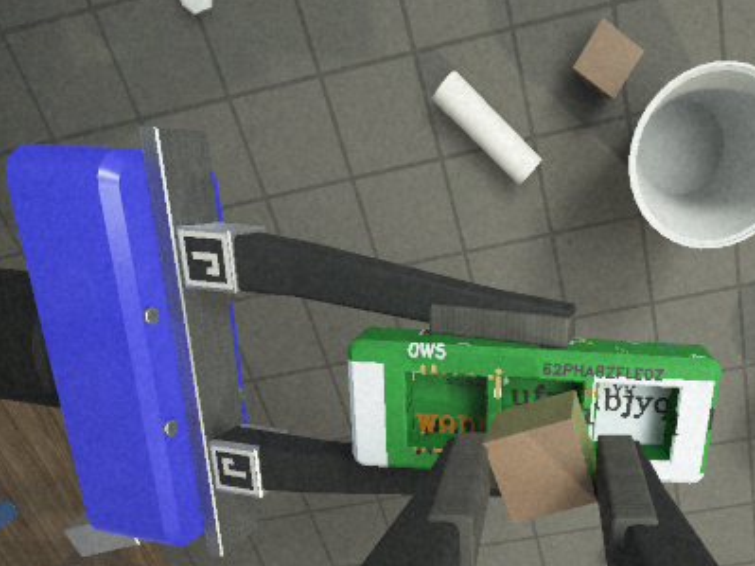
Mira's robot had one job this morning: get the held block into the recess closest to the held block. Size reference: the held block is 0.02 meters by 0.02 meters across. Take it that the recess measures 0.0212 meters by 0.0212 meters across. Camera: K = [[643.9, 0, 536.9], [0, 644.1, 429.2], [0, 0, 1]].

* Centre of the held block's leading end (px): x=548, y=437
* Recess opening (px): x=540, y=418
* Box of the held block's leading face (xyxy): [497, 389, 598, 482]
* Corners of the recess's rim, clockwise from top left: x=501, y=378, x=583, y=383, x=576, y=457, x=499, y=452
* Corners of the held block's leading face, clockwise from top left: x=497, y=411, x=575, y=389, x=598, y=463, x=522, y=482
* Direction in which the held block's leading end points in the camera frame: [0.09, -0.34, 0.94]
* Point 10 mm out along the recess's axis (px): x=539, y=433
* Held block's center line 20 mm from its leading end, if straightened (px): x=548, y=472
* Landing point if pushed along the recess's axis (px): x=548, y=419
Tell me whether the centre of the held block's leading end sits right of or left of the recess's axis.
Right
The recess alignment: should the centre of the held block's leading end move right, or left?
Left
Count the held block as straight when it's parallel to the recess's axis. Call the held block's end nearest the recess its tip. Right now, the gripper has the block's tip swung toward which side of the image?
Right
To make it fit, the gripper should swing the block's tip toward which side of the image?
Left
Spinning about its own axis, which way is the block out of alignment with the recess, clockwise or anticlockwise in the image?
It's out anticlockwise.
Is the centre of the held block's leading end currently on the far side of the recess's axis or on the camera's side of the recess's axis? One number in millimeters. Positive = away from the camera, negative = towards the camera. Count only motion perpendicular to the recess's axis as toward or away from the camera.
0.0
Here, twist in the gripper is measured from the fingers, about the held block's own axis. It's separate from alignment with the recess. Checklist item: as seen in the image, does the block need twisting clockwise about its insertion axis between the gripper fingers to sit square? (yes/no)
Yes
